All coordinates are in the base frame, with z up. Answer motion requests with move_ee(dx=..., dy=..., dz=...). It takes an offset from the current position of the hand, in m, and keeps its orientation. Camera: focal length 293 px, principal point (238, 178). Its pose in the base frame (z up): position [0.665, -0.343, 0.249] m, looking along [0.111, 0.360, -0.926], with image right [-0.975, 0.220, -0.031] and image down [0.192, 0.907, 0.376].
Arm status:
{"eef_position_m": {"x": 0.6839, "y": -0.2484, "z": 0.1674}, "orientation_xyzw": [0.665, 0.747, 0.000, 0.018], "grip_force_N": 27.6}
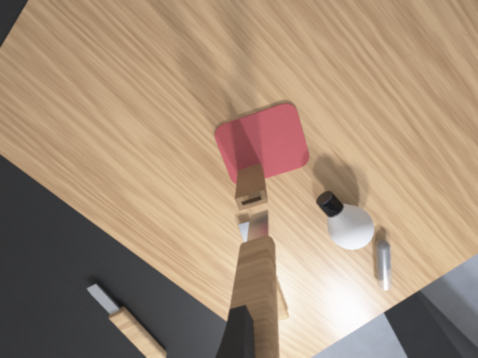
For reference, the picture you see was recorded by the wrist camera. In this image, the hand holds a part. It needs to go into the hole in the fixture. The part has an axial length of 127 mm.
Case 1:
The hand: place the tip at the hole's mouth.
move_ee(dx=0.0042, dy=-0.0079, dz=-0.0052)
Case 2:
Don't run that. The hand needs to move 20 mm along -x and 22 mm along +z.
move_ee(dx=-0.0200, dy=0.0000, dz=0.0220)
